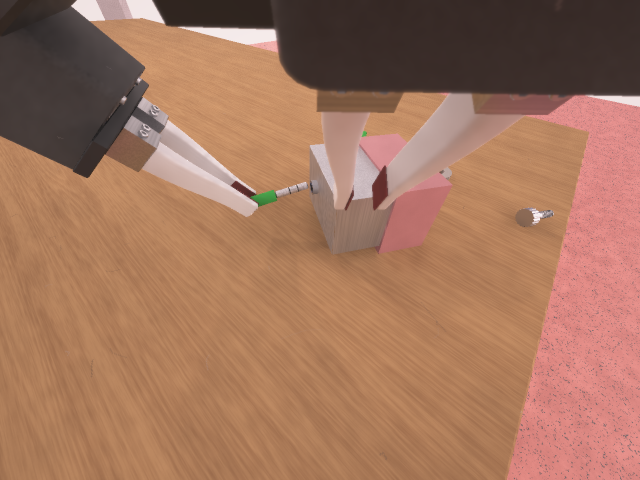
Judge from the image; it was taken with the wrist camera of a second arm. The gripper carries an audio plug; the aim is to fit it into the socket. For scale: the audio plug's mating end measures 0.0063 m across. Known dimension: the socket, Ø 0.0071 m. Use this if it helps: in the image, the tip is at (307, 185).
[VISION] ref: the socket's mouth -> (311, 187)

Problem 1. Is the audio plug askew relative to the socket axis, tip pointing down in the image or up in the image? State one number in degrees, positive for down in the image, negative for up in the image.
-10

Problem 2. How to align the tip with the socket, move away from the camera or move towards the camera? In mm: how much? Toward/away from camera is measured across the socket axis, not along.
Unclear from this view: probably between 13 mm towards and 7 mm away. I'd look again from closer, or from another side.
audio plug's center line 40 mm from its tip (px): (264, 198)
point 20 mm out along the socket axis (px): (289, 190)
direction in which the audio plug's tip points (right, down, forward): [0.94, -0.33, 0.12]
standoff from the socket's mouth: 3 mm
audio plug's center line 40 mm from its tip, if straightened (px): (262, 190)
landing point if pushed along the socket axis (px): (310, 184)
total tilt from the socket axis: 10 degrees
